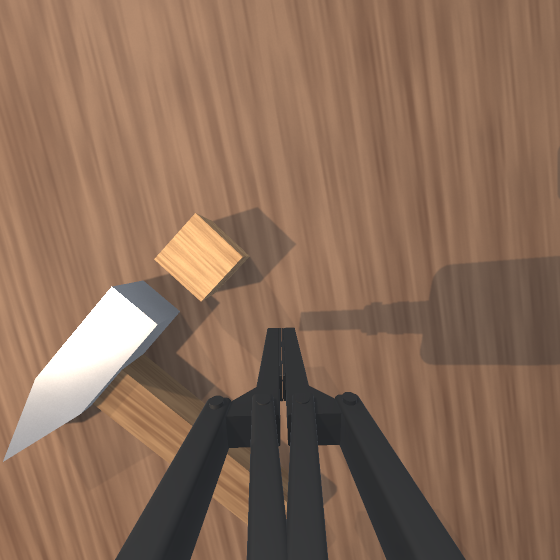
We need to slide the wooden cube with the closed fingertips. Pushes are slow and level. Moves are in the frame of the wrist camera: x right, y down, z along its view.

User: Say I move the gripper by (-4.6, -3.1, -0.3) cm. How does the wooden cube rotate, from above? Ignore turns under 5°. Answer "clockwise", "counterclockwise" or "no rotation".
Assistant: clockwise

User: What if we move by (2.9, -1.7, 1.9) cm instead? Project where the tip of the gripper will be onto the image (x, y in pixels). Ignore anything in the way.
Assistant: (327, 303)

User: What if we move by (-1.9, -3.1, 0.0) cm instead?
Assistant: (247, 281)
